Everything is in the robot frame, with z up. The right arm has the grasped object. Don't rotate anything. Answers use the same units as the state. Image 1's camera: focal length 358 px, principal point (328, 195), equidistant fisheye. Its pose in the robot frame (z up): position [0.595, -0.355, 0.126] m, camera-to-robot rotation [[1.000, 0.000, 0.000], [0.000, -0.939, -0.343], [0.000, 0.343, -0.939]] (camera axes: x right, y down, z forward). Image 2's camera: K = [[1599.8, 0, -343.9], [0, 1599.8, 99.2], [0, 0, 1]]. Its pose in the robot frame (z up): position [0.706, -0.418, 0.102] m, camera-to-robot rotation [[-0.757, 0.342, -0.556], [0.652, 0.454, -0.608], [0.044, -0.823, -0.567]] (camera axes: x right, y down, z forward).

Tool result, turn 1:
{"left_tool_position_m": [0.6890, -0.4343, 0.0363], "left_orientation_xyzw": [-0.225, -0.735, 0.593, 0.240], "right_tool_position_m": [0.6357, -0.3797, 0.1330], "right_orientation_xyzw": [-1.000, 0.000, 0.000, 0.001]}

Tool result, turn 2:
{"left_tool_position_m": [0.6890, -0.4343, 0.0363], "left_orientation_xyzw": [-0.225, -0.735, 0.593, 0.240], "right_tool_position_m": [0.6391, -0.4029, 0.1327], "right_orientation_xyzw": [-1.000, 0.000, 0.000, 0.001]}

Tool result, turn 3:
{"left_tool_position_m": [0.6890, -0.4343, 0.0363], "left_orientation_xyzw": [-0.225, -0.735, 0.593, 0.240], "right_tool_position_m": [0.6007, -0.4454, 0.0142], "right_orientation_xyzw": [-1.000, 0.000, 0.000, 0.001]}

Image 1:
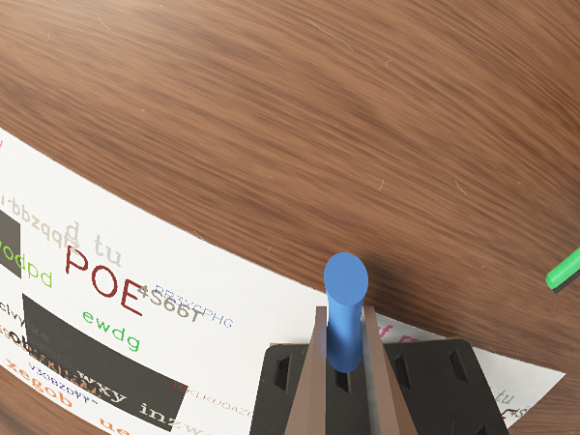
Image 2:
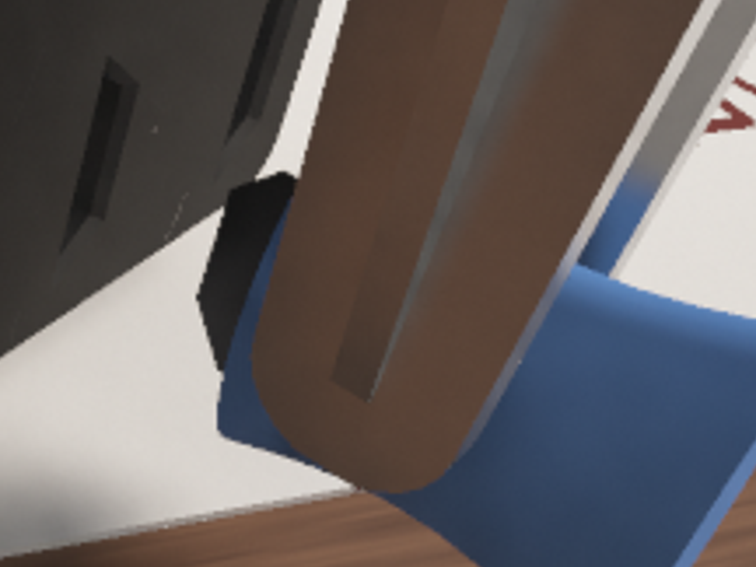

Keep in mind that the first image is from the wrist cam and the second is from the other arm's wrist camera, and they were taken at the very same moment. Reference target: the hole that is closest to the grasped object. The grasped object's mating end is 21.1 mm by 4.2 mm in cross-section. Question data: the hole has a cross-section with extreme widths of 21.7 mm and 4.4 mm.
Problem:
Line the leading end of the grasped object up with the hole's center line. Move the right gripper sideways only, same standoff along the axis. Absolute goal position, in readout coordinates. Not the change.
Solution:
[0.6006, -0.4454, 0.0142]
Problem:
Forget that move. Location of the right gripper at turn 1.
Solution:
[0.6357, -0.3797, 0.1330]
